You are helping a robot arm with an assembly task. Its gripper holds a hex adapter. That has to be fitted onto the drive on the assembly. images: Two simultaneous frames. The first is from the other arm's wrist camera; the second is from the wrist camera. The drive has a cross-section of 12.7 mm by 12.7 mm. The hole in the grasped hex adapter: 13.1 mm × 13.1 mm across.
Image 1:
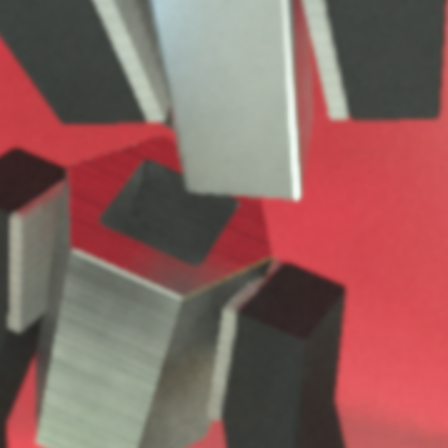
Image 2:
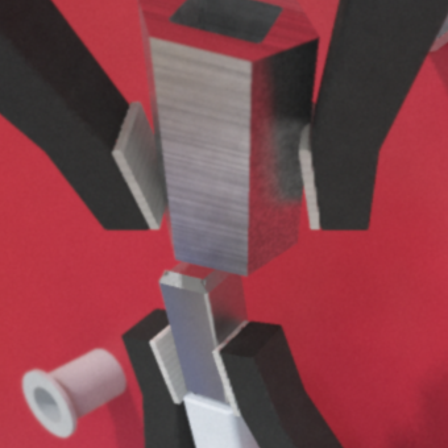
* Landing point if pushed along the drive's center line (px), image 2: (238, 275)
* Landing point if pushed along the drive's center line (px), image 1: (159, 155)
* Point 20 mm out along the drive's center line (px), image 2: (180, 176)
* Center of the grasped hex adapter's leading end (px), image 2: (231, 228)
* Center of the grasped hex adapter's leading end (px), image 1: (171, 211)
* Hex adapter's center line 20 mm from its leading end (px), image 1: (145, 310)

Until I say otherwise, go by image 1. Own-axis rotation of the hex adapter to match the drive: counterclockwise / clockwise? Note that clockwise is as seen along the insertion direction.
Clockwise

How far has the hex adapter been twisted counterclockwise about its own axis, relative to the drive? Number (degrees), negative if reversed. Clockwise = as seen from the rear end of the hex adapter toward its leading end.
15
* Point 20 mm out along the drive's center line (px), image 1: (262, 255)
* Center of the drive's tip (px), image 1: (252, 160)

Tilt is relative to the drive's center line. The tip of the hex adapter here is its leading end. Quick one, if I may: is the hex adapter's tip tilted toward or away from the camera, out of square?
Away

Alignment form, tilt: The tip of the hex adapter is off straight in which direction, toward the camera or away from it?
The tip is off straight by 5° away from the camera.
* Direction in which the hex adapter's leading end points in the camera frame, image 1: [0.37, -0.65, -0.66]
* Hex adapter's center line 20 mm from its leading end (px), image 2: (230, 142)

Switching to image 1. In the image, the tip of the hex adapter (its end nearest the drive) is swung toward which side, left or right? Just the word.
right
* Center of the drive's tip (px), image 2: (198, 265)
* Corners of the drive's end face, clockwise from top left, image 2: (162, 272), (193, 249), (233, 258), (203, 282)

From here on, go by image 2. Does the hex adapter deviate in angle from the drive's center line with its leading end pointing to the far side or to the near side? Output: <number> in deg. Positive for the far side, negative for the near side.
17
